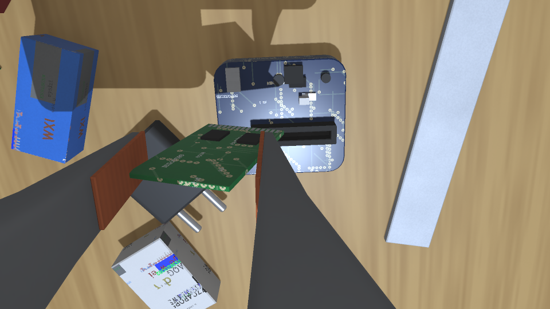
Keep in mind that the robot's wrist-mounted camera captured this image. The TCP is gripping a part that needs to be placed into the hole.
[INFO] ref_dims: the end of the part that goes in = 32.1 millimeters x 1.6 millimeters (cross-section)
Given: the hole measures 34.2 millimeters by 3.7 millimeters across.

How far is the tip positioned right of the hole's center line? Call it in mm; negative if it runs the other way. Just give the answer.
-20.7
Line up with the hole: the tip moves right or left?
Right
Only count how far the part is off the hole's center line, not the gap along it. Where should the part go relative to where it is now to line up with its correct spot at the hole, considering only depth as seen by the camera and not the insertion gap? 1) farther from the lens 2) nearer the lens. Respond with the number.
1
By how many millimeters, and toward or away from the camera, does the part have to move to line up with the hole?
9.5 mm away from the camera.
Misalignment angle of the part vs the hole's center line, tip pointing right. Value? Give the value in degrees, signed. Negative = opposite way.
17
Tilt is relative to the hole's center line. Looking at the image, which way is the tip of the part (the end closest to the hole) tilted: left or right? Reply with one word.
right
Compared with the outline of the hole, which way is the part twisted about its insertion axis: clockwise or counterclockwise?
It's twisted clockwise.
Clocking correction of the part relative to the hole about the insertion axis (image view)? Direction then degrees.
CCW 2 deg
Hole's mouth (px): (293, 136)
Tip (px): (245, 128)
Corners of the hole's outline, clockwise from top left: (256, 134), (330, 131), (330, 138), (256, 141)
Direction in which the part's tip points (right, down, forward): [0.30, -0.34, 0.89]
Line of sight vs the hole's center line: 18°
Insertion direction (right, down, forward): [0.00, -0.35, 0.94]
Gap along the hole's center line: 21.6 mm
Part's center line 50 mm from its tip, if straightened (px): (232, 179)
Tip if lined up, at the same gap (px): (296, 152)
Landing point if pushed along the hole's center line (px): (248, 115)
